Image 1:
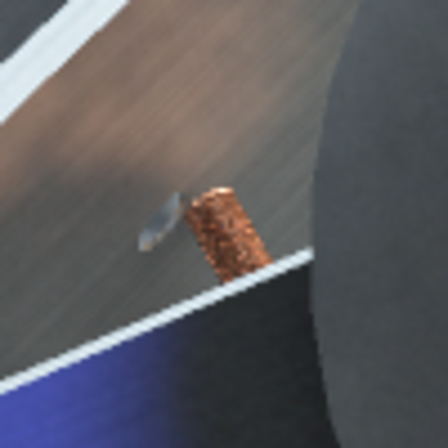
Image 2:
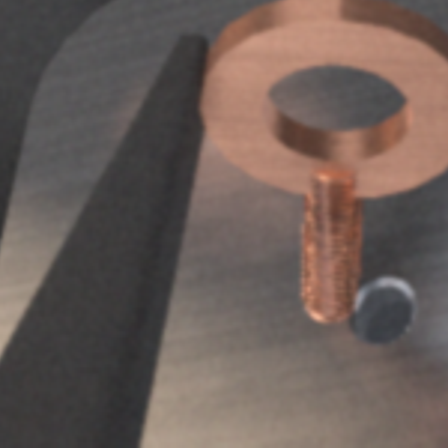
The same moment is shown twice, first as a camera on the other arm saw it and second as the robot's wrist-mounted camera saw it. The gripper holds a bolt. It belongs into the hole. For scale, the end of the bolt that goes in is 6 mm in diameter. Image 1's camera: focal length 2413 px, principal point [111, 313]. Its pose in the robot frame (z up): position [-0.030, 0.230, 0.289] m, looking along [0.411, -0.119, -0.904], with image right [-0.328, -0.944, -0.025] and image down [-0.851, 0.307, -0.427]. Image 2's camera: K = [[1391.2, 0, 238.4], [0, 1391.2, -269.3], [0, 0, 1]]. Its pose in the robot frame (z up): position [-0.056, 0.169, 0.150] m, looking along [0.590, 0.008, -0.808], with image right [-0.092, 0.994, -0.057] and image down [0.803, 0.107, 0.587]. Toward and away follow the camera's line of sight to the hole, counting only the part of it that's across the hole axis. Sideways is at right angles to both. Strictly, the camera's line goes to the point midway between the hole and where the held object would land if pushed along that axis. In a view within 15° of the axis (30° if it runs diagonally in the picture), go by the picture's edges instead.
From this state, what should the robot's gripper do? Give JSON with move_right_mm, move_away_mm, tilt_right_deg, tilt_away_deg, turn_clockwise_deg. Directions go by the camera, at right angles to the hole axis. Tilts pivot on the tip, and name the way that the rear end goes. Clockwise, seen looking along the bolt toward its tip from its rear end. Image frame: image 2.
{"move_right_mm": 3.9, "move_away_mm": -3.8, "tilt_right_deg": -19, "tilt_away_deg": 11, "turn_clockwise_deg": 0}
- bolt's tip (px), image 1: [208, 204]
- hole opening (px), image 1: [163, 221]
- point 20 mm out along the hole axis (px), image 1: [310, 337]
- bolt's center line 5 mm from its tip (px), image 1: [230, 242]
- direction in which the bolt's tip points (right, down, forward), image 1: [-0.43, -0.81, 0.40]
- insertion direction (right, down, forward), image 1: [-0.74, -0.60, 0.30]
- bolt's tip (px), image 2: [330, 298]
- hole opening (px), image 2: [382, 311]
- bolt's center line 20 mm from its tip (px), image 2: [334, 184]
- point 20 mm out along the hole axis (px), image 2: [313, 202]
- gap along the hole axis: 1.7 mm
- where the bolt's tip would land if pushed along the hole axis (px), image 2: [335, 307]
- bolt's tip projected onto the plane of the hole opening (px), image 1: [196, 194]
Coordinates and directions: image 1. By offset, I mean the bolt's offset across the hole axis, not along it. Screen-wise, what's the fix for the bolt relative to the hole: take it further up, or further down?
Take it further down on the screen.
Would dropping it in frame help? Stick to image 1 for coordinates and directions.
Yes
